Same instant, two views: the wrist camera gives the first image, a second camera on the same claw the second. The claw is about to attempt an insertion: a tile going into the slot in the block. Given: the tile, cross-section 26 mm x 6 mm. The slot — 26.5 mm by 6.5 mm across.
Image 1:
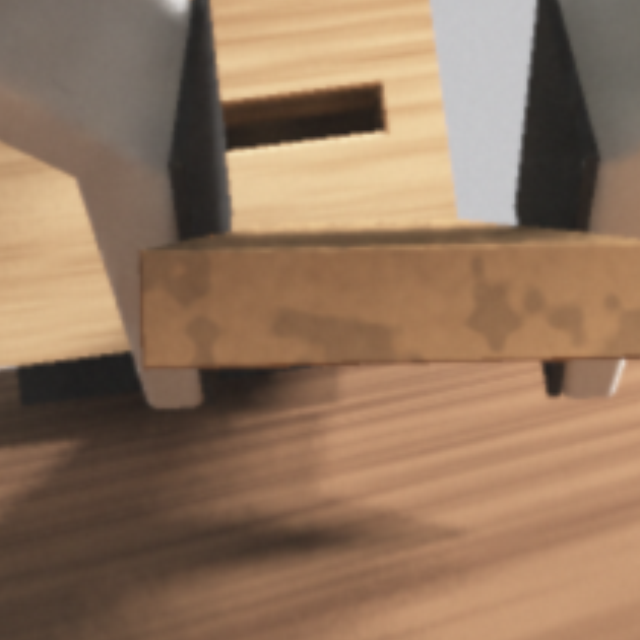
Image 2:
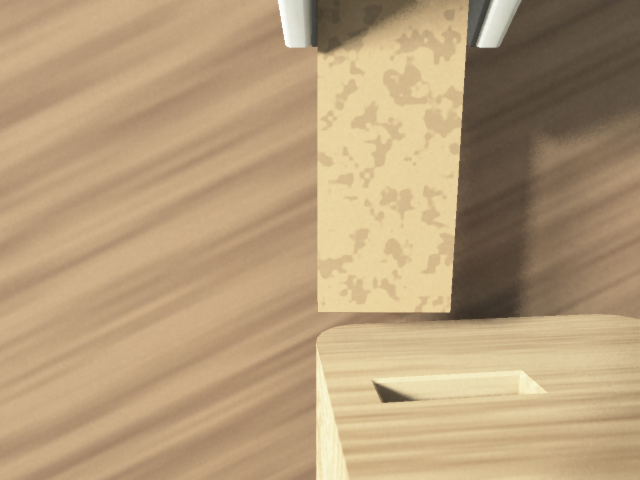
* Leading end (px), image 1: [365, 243]
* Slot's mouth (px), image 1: [287, 120]
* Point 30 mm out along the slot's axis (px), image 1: [274, 101]
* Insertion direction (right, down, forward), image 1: [-0.02, -0.01, 1.00]
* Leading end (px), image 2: [381, 307]
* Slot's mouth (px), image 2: [456, 385]
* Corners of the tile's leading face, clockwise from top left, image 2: [317, 302], [441, 303], [450, 313], [317, 313]
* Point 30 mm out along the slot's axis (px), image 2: [468, 208]
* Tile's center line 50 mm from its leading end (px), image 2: [389, 45]
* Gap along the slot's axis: 7.6 mm
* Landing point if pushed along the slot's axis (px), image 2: [380, 342]
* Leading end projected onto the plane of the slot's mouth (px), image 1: [365, 242]
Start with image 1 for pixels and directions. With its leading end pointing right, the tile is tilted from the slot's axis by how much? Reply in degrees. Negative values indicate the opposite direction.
0.0
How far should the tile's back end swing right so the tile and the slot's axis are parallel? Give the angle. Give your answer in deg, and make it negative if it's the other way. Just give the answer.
0.0
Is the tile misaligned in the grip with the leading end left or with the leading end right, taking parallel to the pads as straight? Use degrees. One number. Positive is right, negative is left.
0.0
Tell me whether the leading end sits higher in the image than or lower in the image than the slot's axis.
Lower
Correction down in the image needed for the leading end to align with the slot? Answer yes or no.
No
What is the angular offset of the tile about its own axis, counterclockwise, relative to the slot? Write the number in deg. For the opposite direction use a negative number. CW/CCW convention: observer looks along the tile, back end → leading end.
-6.3
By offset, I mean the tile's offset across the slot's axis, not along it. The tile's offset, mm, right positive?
10.8 mm
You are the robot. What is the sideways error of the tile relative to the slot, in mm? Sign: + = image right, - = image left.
+10.8 mm
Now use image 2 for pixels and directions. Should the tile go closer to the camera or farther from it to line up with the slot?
Closer
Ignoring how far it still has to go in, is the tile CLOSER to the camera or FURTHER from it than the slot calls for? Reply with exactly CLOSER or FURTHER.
FURTHER
